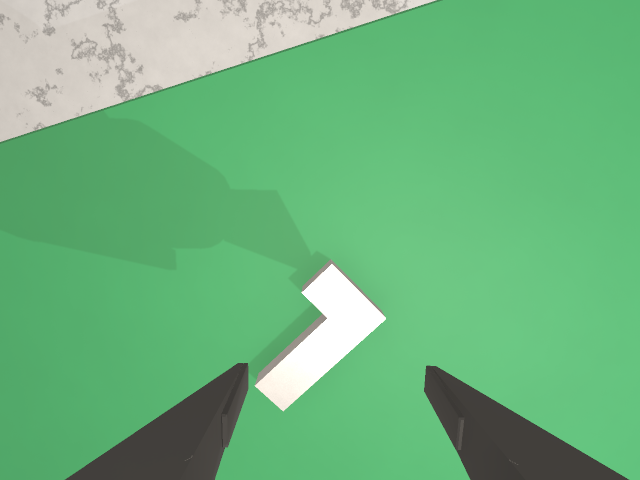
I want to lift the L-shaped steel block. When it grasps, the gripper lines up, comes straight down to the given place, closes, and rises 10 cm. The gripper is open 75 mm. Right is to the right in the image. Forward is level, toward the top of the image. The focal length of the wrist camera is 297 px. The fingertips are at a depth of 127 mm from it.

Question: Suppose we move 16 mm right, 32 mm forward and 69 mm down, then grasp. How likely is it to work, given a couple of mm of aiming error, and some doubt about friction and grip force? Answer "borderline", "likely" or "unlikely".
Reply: unlikely

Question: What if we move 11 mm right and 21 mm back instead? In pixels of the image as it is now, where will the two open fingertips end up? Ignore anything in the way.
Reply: [274, 419] and [446, 422]

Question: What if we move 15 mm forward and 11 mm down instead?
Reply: [252, 329] and [417, 332]
